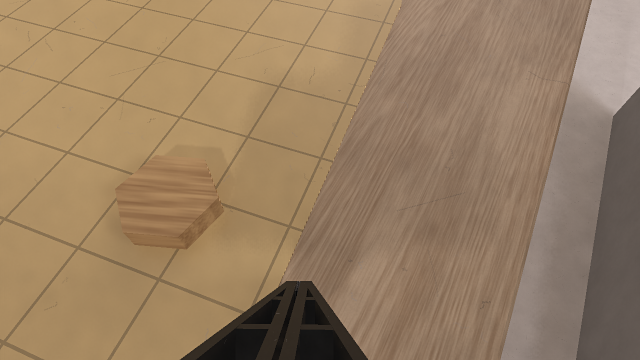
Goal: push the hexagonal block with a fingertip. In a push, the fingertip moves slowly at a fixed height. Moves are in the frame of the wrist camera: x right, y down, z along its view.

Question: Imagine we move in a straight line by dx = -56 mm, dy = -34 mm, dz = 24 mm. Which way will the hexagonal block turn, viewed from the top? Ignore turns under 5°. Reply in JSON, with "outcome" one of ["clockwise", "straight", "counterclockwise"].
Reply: {"outcome": "straight"}

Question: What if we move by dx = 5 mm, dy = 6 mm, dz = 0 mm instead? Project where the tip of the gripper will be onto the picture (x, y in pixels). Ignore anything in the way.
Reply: (310, 314)

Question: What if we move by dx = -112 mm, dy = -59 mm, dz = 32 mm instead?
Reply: (81, 162)

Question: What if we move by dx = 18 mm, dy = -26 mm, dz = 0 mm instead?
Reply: (341, 239)

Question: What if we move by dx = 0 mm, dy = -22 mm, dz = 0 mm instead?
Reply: (299, 247)

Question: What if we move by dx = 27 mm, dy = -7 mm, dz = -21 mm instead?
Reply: (369, 298)

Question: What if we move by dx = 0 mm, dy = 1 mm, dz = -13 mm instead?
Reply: (298, 313)
